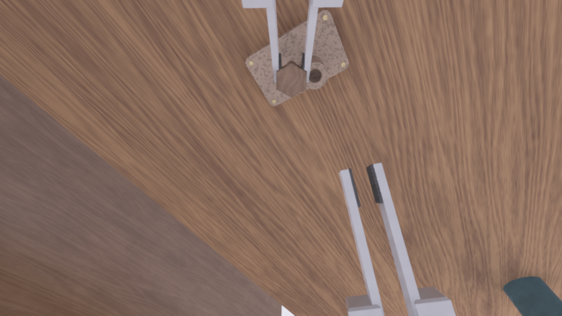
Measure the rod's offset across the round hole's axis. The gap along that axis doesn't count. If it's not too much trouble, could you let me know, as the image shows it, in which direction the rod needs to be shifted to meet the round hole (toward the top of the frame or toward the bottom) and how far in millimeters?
Toward the bottom of the frame, 7.7 mm

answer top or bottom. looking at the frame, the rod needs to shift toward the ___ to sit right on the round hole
bottom

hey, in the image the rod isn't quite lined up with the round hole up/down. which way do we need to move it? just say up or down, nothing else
down

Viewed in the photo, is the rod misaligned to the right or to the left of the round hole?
Left

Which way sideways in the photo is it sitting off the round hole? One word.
left

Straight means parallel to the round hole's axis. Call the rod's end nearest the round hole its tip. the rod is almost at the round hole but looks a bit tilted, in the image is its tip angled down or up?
its tip is angled up.

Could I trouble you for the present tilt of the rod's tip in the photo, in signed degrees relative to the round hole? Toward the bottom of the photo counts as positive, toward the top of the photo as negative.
-5°
